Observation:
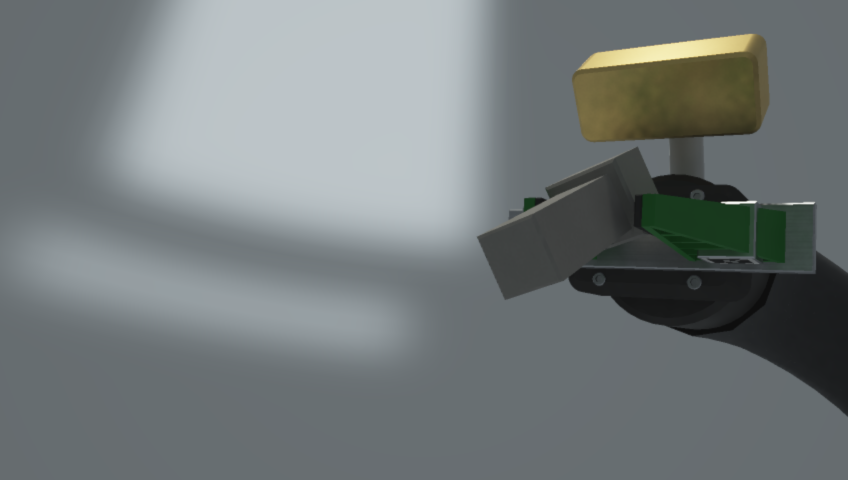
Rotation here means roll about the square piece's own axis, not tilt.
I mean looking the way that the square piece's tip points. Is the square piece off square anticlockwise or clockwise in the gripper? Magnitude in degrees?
19.4 degrees clockwise
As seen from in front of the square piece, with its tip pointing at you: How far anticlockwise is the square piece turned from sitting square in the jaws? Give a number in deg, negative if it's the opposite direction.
19.4
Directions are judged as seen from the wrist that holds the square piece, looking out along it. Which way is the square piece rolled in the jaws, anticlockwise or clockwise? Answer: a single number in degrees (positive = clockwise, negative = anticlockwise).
19.4
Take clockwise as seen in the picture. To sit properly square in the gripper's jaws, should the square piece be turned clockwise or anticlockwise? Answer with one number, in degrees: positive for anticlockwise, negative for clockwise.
-19.4
